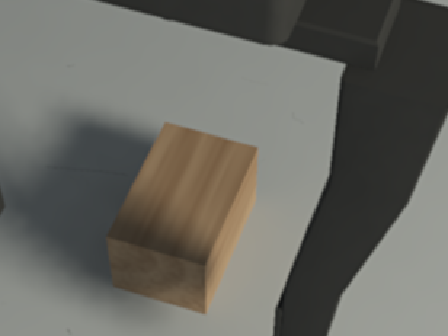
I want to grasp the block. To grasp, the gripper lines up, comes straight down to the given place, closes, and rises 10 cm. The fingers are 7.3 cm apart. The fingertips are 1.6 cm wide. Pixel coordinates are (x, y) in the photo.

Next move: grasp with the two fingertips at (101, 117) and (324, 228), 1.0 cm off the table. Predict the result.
It's held firmly, and lifts cleanly.
